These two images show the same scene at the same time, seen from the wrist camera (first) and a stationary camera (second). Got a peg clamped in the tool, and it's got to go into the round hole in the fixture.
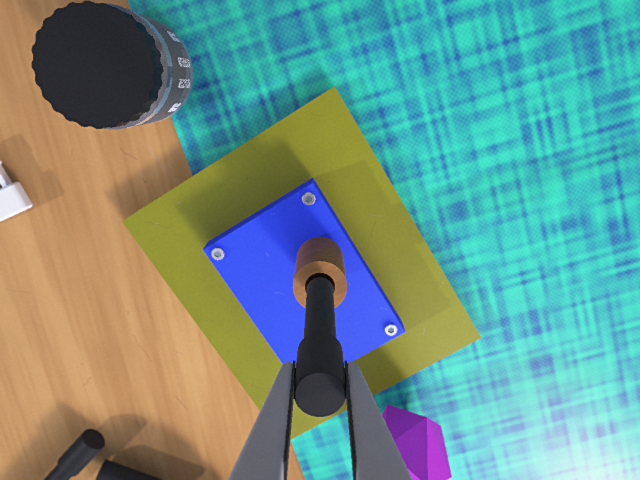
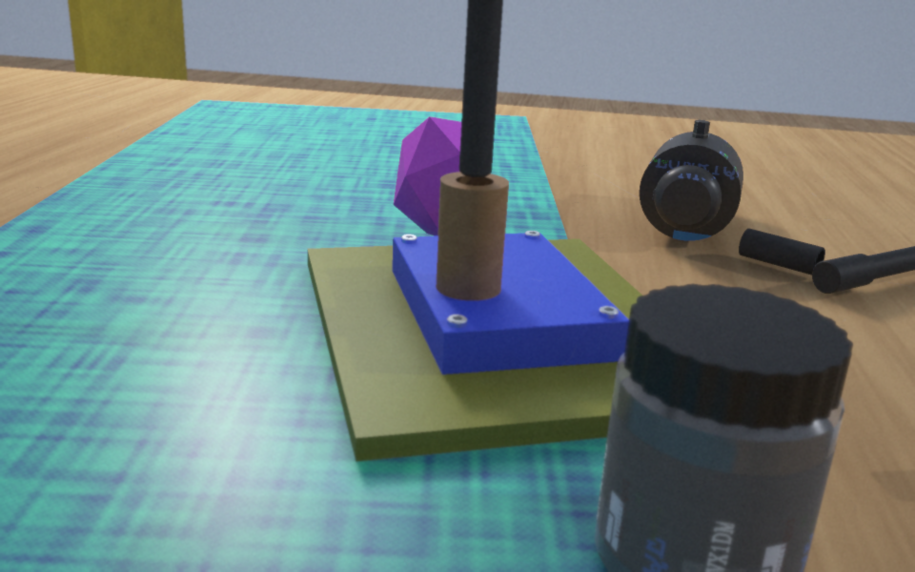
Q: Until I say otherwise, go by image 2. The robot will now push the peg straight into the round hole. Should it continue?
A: Yes. It's lined up and straight, so push it straight in.
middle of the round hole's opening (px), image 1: (320, 287)
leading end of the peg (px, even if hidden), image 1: (320, 289)
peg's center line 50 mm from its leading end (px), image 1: (320, 344)
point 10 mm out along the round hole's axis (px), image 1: (320, 296)
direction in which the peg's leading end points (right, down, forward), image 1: [0.00, -0.27, 0.96]
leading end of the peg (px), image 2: (475, 174)
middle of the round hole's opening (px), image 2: (474, 180)
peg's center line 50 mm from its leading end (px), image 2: (484, 15)
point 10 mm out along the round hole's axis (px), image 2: (476, 150)
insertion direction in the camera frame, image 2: [-0.05, 0.93, 0.37]
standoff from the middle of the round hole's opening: 2.2 mm
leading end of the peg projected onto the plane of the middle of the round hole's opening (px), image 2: (474, 180)
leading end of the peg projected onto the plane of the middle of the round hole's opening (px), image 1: (320, 287)
